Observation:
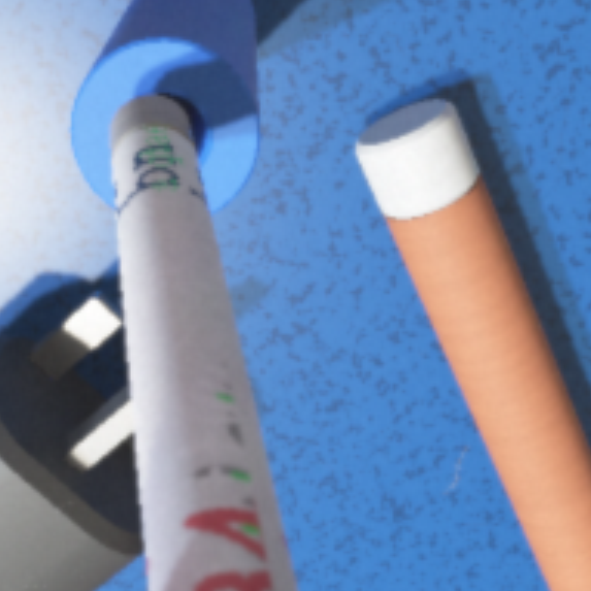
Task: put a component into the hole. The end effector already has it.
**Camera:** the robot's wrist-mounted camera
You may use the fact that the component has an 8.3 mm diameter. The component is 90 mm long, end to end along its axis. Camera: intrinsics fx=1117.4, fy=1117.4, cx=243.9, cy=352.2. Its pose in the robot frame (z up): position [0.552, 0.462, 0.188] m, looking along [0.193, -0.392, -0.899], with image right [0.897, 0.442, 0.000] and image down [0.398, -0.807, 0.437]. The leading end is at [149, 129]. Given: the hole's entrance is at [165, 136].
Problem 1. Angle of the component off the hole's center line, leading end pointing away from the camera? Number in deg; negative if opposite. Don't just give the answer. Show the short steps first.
Leading end at [149, 129]
50 mm back along its center line: [198, 434]
If it were straight, that would be at [88, 333]
The difference has a component of 77.7 px farther from the camera
At about 13.61 px/mm, that's 77.7 / 13.61 = 5.7 mm
Its back end leans asin(5.7 / 50) = 7° that way, so its leading end points closer to the camera
Answer: -7
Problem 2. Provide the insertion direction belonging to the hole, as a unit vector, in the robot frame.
[0.00, 0.00, -1.00]
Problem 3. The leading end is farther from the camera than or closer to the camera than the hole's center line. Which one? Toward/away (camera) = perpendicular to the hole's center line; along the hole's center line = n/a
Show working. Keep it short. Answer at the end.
Leading end at [149, 129], hole at [165, 136]
Gap along the axis ≈ 4.0 mm
Pushed straight in, it lands at [152, 119]
Its miss has a component of 12.0 px closer to the camera
Scale that way ≈ 9.17 px/mm
Offset = 12.0 / 9.17 = 1.3 mm
Answer: Closer
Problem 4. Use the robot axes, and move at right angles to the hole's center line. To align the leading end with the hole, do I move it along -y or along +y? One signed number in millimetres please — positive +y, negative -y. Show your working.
Move right ≈ 1.8 mm, along [0.99, 0.17, 0.00]
Move farther from the camera ≈ 1.3 mm, along [0.17, -0.99, 0.00]
y: 1.8 × 0.17 + 1.3 × -0.99 = -1.0 mm
Answer: -1.0
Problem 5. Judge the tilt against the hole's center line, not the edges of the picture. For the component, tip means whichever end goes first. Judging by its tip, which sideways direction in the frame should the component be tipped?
Right
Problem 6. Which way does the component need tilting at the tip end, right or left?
Right
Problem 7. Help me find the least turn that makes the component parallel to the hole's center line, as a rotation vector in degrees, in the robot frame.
[-5, -11, 0]
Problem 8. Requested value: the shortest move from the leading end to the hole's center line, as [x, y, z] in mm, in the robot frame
[2.0, -1.0, 0.0]
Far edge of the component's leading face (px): [141, 156]
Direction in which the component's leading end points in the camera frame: [-0.13, -0.57, 0.81]
